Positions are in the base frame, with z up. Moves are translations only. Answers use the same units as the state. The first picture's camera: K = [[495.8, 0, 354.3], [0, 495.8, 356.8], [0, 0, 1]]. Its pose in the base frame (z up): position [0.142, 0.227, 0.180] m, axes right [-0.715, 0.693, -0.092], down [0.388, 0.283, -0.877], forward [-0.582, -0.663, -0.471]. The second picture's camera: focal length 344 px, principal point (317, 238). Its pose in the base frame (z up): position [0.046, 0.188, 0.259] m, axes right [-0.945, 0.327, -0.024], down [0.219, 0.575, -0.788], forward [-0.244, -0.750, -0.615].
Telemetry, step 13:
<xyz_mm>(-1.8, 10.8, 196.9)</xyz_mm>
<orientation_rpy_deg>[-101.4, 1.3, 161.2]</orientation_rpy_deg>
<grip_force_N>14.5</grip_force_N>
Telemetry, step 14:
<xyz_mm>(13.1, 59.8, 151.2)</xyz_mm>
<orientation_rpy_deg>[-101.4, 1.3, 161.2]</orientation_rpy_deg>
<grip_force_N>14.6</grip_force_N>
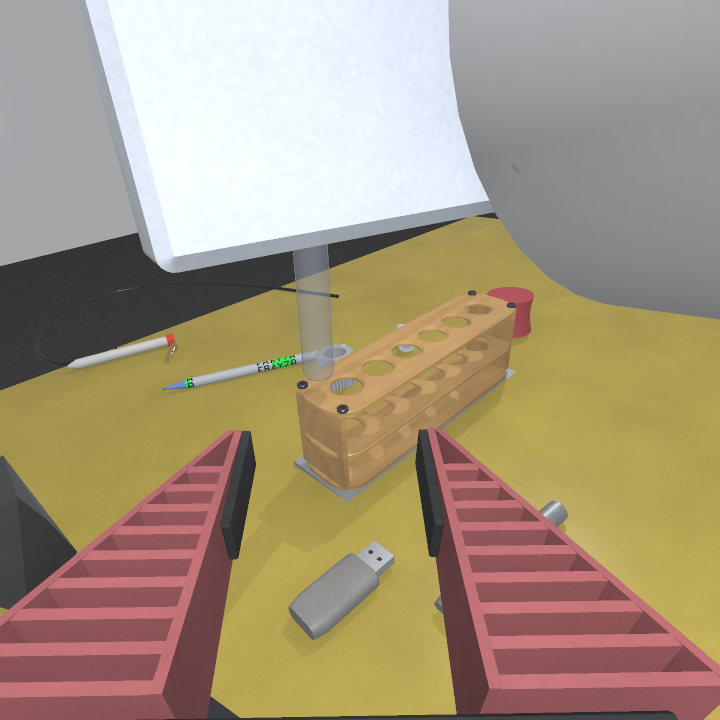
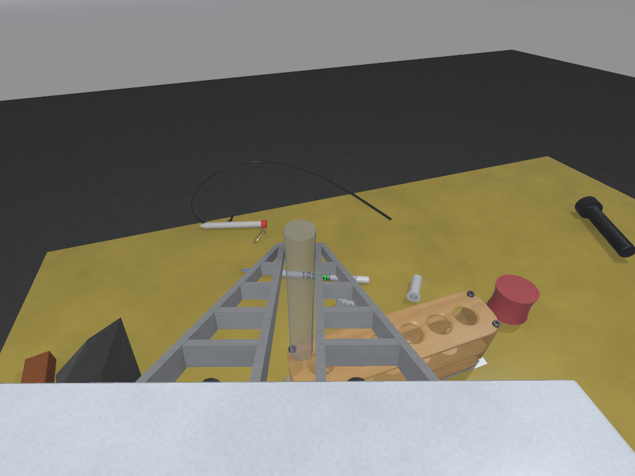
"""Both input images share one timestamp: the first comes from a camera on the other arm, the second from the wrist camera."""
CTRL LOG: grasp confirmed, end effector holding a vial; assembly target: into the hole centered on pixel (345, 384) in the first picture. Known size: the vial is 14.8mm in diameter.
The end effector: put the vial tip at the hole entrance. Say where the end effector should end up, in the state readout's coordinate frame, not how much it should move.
(1.7, 65.8, 141.6)
